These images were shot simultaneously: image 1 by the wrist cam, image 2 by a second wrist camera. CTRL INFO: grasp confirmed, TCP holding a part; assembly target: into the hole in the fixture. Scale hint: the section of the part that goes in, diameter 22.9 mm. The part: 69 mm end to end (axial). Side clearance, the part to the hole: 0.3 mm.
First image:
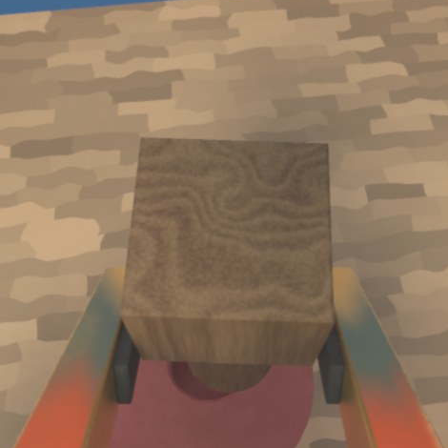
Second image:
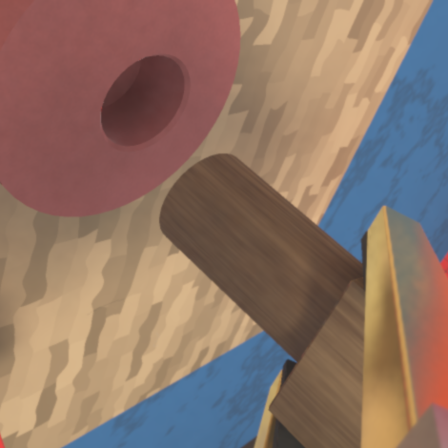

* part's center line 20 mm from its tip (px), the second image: x=266, y=255
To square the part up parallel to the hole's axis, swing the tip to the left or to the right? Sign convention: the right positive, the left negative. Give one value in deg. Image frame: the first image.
-1
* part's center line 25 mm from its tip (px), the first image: x=230, y=316
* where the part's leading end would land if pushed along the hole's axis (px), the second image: x=120, y=126
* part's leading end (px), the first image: x=230, y=347
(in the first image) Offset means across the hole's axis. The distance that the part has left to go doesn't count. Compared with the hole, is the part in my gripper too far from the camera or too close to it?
It's too close to the camera.
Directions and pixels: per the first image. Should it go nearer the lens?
No
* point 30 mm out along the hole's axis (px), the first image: x=207, y=323
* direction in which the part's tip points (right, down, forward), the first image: [0.00, 0.41, 0.91]
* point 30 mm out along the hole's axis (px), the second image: x=238, y=180
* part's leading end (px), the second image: x=203, y=198
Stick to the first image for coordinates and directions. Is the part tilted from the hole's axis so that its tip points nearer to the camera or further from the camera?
further
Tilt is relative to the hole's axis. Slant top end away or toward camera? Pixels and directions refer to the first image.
away
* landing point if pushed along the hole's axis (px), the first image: x=228, y=378
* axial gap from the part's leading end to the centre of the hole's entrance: 27.7 mm
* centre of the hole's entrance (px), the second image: x=147, y=105
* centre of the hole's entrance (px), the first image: x=209, y=360
